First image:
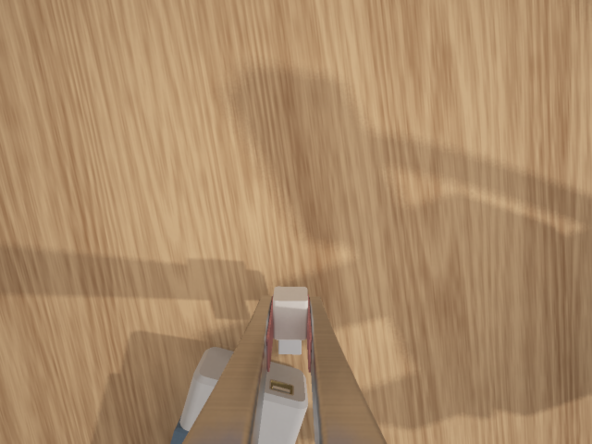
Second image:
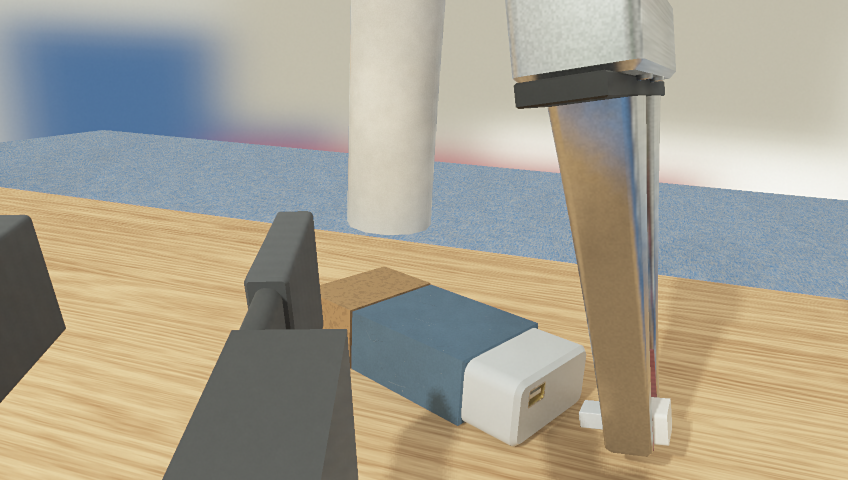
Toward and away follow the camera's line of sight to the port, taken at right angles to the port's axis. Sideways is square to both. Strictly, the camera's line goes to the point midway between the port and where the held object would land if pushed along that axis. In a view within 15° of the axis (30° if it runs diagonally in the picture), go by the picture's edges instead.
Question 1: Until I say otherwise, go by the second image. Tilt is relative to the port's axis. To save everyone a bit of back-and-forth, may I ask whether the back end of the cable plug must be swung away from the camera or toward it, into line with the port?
Toward
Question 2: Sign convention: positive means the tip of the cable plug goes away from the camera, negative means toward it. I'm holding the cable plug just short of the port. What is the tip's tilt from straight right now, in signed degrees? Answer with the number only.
-7.9
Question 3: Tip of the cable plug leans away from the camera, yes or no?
No
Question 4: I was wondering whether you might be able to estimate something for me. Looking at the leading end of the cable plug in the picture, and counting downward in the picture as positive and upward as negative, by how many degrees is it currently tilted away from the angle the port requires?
+18.6°
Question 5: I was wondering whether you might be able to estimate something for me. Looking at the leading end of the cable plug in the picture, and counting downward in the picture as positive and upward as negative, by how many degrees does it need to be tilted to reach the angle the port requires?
-18.6°
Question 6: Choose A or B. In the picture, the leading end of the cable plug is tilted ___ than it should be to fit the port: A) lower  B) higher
A
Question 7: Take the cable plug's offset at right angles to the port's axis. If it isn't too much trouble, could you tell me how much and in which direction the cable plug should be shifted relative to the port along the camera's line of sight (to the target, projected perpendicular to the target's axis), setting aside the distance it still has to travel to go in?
1.7 mm toward the camera
